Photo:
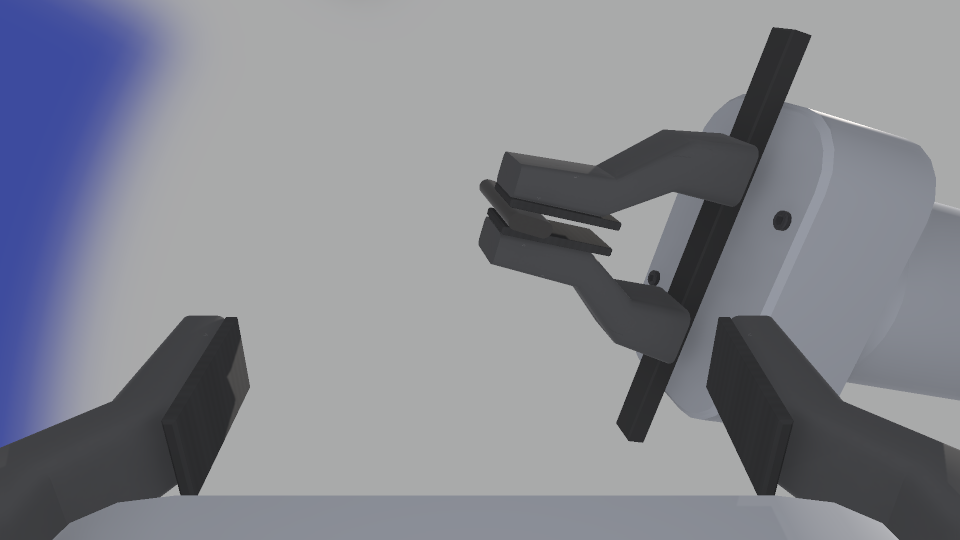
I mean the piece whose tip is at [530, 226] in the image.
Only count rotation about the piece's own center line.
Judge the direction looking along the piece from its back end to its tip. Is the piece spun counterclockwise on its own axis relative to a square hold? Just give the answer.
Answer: yes
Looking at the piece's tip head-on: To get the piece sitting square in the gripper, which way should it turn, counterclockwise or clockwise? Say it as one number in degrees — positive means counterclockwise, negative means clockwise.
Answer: 4
